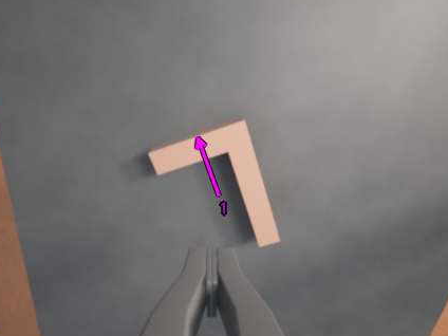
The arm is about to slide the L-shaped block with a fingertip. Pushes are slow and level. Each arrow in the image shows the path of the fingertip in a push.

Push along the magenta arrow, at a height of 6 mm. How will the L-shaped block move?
It slides, and turns clockwise by about 15° (seen from above).

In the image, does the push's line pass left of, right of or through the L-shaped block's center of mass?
Left of it

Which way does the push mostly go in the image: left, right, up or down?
up
